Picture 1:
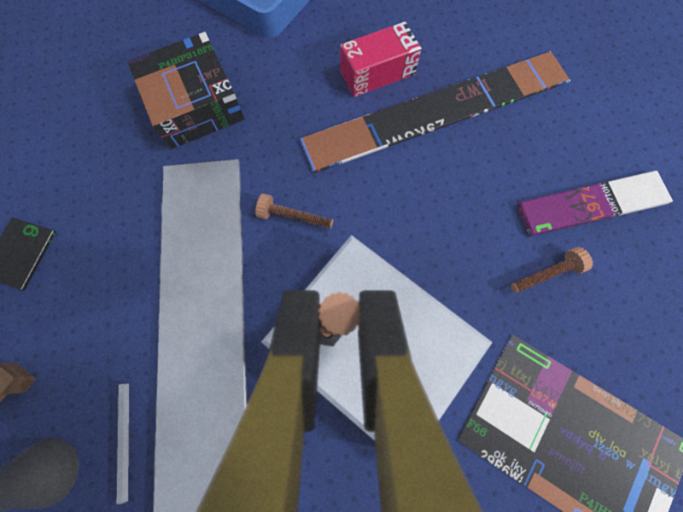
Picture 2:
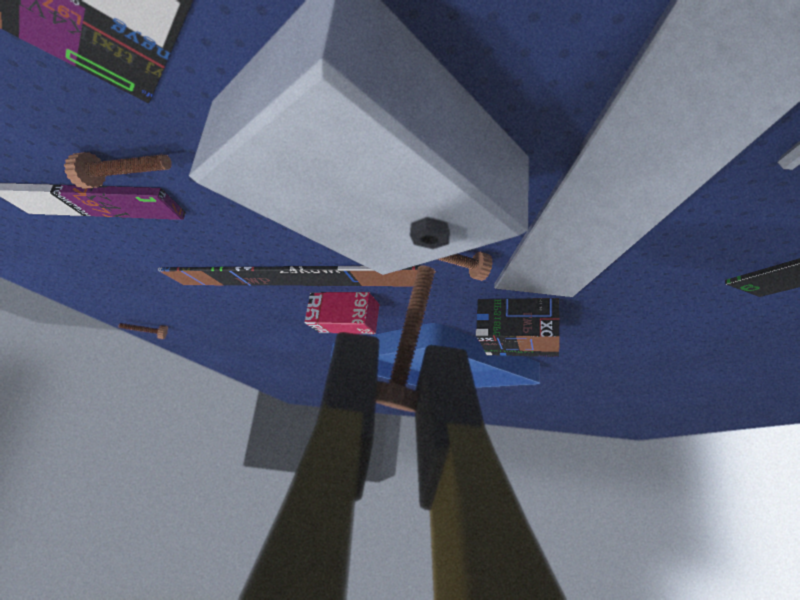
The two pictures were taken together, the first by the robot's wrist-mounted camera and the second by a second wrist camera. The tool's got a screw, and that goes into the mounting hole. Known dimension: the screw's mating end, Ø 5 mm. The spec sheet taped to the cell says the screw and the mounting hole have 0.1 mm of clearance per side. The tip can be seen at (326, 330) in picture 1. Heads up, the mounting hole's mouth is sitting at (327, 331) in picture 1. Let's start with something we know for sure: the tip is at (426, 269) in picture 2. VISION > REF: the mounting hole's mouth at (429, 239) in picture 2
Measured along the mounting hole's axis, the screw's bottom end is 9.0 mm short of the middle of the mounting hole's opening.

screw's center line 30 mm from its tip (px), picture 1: (337, 317)
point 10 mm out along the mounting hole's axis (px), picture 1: (326, 329)
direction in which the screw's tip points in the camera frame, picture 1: [-0.13, 0.31, 0.94]
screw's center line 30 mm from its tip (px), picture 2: (399, 376)
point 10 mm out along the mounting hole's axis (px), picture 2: (426, 272)
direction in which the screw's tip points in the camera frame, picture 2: [0.25, -0.92, 0.30]
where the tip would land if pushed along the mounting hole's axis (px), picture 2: (429, 239)
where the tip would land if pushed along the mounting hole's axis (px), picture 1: (327, 331)
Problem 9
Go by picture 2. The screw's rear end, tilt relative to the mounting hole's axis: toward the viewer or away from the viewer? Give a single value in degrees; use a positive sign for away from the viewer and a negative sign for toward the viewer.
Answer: 1
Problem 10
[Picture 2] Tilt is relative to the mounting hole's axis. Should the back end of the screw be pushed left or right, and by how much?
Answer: Right, 8°
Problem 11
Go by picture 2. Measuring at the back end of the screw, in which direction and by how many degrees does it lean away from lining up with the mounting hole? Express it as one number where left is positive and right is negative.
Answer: +8°
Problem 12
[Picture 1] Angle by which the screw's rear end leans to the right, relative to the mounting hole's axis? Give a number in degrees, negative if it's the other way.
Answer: 8
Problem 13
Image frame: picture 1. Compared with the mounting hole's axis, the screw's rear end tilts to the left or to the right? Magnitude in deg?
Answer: right, 8°
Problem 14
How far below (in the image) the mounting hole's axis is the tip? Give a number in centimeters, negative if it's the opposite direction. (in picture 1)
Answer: 0.00
